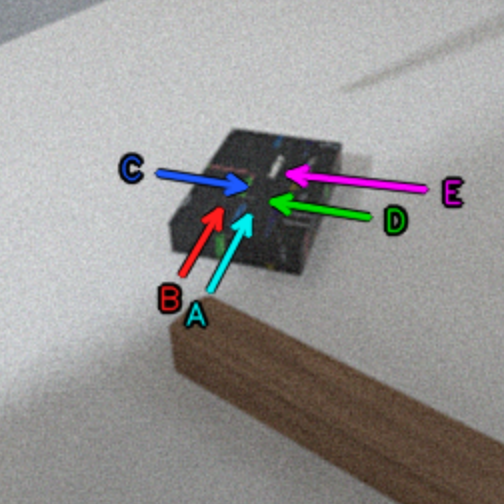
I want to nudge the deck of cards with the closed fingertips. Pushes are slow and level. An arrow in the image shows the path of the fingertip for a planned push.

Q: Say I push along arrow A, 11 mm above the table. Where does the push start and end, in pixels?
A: From (210, 290) to (248, 216)

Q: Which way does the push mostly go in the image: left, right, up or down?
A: up

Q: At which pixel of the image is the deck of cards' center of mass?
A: (262, 193)

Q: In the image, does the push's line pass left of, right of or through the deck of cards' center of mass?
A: Through it

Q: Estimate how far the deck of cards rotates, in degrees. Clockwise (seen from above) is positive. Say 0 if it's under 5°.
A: 0
